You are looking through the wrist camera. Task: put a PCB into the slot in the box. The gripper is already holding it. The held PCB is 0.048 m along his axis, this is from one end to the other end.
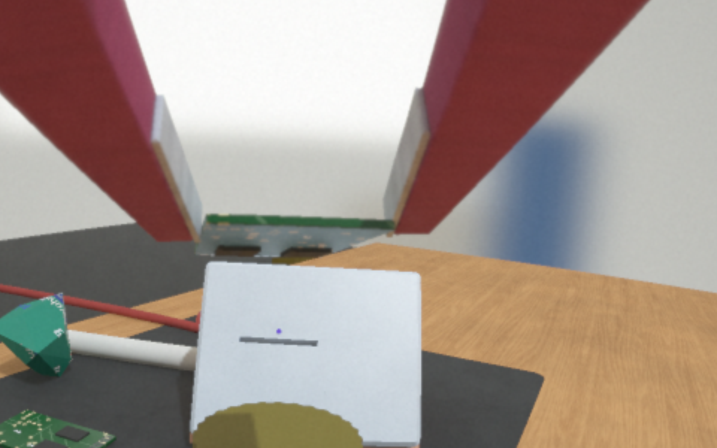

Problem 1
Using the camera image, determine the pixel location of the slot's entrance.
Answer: (278, 341)
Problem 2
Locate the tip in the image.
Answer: (257, 253)
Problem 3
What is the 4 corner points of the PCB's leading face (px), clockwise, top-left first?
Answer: (194, 248), (319, 251), (319, 257), (194, 255)
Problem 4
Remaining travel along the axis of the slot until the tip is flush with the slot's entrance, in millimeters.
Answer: Unclear from nearly end-on: probably 83 to 106 mm. A look from the side would help.
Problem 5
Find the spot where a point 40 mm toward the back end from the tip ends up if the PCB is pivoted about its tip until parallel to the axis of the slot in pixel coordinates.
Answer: (243, 164)
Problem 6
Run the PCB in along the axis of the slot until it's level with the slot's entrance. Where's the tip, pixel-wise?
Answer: (272, 342)
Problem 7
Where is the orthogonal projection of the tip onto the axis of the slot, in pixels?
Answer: (266, 251)
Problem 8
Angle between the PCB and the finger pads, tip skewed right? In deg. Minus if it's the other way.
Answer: -12
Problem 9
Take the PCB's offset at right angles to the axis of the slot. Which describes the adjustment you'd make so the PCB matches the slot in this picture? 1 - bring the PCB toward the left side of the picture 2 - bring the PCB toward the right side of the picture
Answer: 2
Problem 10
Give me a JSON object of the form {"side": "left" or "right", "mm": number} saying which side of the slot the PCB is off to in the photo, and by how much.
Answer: {"side": "left", "mm": 2}
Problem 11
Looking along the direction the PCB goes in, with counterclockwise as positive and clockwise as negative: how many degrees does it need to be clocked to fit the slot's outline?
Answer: -5°
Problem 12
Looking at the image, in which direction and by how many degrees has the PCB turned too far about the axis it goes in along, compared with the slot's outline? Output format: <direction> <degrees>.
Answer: counterclockwise 5
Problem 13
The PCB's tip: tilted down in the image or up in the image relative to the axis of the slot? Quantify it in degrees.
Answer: up, 15 degrees
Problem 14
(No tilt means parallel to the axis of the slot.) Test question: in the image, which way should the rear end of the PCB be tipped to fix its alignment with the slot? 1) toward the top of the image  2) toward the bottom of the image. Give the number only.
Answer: 1
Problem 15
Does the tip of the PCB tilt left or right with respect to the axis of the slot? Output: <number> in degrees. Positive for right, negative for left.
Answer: -12
